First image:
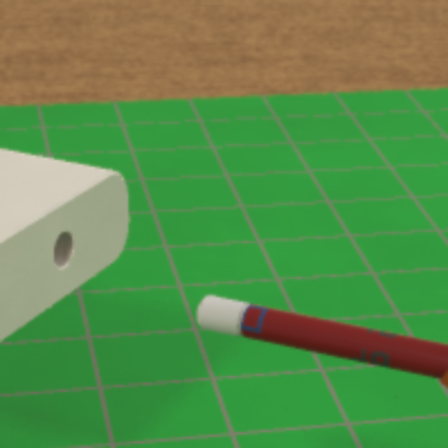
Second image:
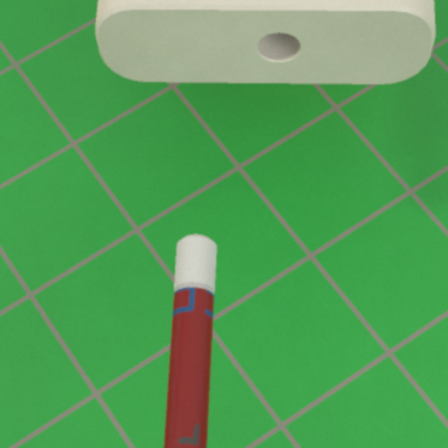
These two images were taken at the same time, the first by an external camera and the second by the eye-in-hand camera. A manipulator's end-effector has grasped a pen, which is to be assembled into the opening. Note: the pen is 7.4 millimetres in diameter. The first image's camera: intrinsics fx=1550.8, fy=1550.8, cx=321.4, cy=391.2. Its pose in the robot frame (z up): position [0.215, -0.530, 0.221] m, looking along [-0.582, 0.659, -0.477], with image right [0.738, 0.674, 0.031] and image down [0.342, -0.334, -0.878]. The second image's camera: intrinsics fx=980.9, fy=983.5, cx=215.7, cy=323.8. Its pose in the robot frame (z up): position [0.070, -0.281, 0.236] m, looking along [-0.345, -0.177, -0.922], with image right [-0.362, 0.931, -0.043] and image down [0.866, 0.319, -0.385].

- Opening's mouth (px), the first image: [64, 249]
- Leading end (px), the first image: [202, 311]
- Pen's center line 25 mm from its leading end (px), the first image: [308, 333]
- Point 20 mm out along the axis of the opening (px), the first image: [139, 265]
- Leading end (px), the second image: [197, 241]
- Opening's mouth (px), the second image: [278, 47]
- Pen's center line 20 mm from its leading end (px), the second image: [191, 341]
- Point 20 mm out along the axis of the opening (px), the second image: [276, 132]
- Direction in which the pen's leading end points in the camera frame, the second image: [0.04, -0.92, 0.40]
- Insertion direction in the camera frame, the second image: [0.04, -0.92, 0.38]
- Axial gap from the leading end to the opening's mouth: 44 mm
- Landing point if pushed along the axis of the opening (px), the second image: [208, 47]
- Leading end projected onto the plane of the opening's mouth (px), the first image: [30, 272]
